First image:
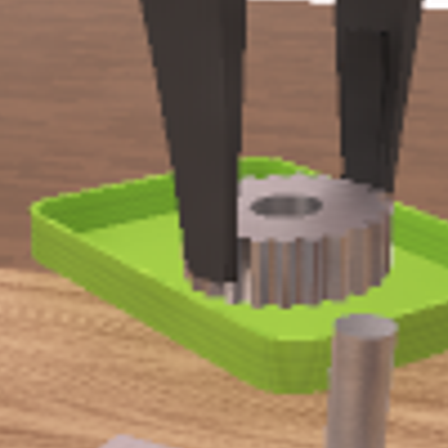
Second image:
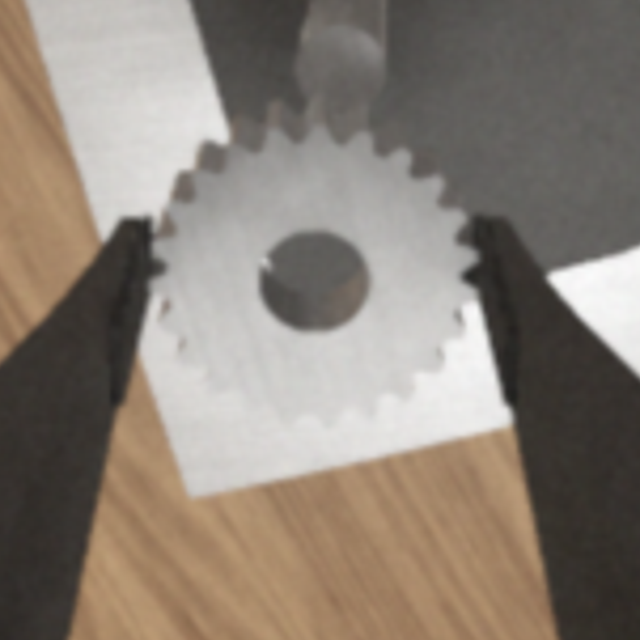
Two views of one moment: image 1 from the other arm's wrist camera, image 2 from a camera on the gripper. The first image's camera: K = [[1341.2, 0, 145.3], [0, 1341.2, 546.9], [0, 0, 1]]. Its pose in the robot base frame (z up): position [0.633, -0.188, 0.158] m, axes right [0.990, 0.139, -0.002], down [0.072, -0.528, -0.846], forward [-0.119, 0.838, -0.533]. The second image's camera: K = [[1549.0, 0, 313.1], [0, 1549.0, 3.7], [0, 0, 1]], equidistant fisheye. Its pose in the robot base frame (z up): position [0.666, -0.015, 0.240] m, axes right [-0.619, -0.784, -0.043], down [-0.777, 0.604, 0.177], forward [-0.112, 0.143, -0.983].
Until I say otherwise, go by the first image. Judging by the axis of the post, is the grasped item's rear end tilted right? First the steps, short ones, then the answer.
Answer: Leading end at x=286, y=269
10 mm back along its center line: x=286, y=210
If it were straight, that would be at x=289, y=210
The difference has a component of 3.4 px left
At about 6.21 px/mm, that's 3.4 / 6.21 = 0.5 mm
Its rear end leans asin(0.5 / 10) = 3° that way, so its leading end points right
Answer: No
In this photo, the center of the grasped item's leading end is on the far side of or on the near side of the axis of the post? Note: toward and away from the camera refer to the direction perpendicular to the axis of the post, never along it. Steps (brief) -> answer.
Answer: The first image: leading end at x=286, y=269, post at x=365, y=325
The second image: leading end at x=314, y=245, post at x=340, y=69
Let g be the gap along the axis, d the offset away from the first image's camera, and s the offset to the right in the first image
s ≈ -13.3 mm
In the first image it looks 8.4 mm out along the axis: 0.92 g + 0.38 d + 0.01 s = 8.4
In the second image it looks -0.5 mm across the axis (right is positive): -0.71 d - 0.71 s = -0.5
Solving: g = 3.5 mm, d = 14.0 mm
Answer: Far side
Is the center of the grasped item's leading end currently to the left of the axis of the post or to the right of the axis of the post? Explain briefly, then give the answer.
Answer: Leading end at x=286, y=269, post at x=365, y=325
Gap along the axis ≈ 3.4 mm
Pushed straight on, it lands at x=285, y=289
Its miss has a component of 82.8 px left
Scale that way ≈ 6.21 px/mm
Offset = 82.8 / 6.21 = 13.3 mm
Answer: Left
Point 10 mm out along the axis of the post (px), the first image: x=371, y=264
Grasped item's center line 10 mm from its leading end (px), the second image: x=314, y=279
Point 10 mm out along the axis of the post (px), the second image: x=337, y=91
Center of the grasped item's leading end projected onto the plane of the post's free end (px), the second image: x=315, y=235
